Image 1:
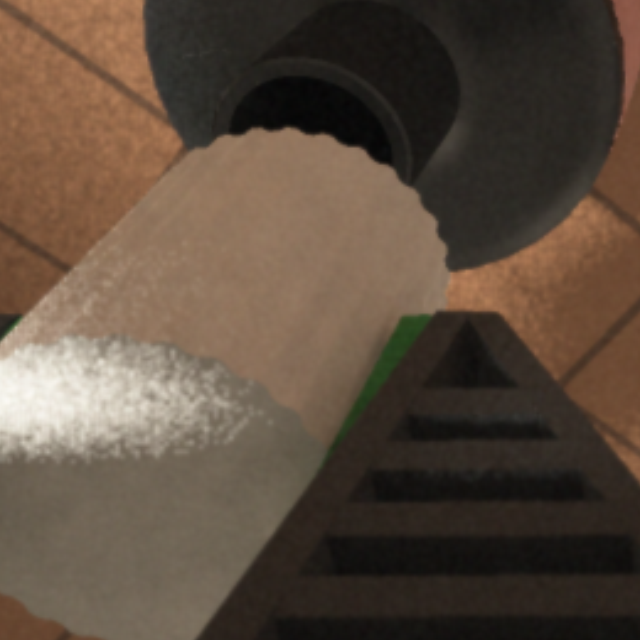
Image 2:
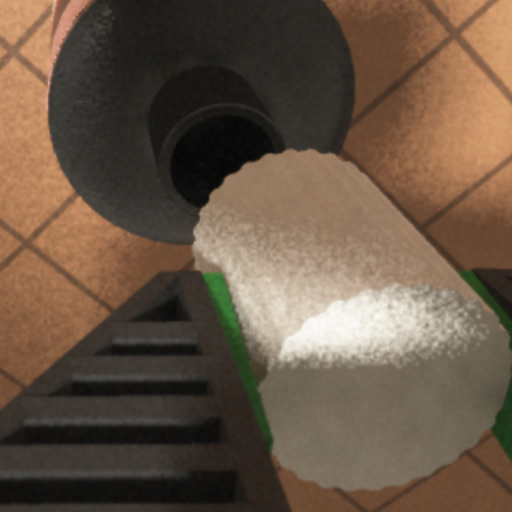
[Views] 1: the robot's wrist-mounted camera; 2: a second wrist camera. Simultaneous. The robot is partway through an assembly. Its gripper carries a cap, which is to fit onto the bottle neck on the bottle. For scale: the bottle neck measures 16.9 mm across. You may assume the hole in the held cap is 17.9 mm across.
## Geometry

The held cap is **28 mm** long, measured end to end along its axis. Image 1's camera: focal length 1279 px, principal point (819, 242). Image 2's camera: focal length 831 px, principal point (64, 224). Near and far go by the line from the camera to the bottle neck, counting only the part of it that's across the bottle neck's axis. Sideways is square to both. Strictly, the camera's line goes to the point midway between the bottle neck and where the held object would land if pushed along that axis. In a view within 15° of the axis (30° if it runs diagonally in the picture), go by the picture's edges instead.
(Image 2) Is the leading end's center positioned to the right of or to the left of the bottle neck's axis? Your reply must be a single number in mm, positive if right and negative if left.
3.4
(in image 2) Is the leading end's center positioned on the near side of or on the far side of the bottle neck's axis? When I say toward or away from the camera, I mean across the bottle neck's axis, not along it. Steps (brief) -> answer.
Image 2: leading end at (287, 238), bottle neck at (222, 164)
Image 1: leading end at (299, 264), bottle neck at (311, 151)
Let g be the gap along the axis, d the offset away from image 2's camera, and s the offset to the right in image 2
s ≈ 3.4 mm
In image 2 it looks 10.6 mm out along the axis: 0.43 g + 0.9 d - 0.03 s = 10.6
In image 1 it looks 4.7 mm across the axis (right is positive): 0.95 d + 0.3 s = 4.7
Solving: g = 16.8 mm, d = 3.9 mm
So: far side
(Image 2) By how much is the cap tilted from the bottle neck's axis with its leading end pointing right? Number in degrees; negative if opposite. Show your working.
Leading end at (287, 238)
20 mm back along its center line: (350, 339)
If it were straight, that would be at (337, 340)
The difference has a component of 12.2 px right
At about 11.1 px/mm, that's 12.2 / 11.1 = 1.1 mm
Its rear end leans asin(1.1 / 20) = 3° that way, so its leading end points left
So: -3
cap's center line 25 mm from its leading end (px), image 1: (165, 470)
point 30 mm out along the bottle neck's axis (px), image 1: (145, 336)
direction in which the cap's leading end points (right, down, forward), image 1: [-0.05, -0.46, 0.89]
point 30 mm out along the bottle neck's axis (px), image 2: (272, 285)
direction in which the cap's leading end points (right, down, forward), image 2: [-0.05, -0.46, 0.89]
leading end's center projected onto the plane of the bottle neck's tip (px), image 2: (257, 177)
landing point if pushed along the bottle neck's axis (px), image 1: (370, 171)
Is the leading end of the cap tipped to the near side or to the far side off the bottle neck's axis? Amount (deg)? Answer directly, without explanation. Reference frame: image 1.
far side, 3 degrees
